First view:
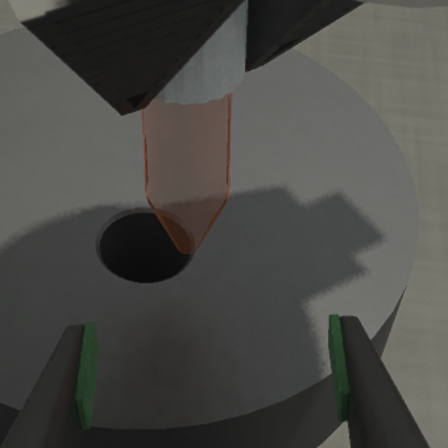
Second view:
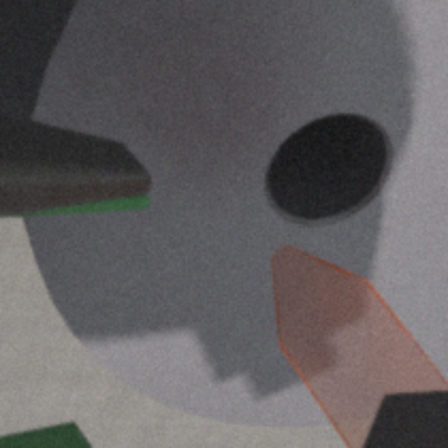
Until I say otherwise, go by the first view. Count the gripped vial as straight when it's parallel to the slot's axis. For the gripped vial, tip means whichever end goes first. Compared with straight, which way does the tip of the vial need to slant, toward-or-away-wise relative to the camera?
Away from the camera

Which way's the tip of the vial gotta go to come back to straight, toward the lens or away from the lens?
Away

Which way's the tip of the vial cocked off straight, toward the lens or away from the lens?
Toward

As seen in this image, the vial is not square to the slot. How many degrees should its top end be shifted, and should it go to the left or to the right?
3 degrees, to the right

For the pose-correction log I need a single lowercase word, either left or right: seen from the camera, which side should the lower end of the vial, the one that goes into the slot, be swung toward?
left

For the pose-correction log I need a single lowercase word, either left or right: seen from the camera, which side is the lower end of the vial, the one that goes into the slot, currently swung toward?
right

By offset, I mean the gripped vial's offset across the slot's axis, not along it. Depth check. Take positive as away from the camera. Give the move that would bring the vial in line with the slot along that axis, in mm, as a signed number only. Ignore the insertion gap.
+8.3

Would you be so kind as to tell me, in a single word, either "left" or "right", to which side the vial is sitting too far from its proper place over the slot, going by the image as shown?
right

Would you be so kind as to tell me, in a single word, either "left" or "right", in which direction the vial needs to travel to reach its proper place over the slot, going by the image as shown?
left

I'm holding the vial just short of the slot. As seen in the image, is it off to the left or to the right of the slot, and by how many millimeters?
To the right, 8.3 mm
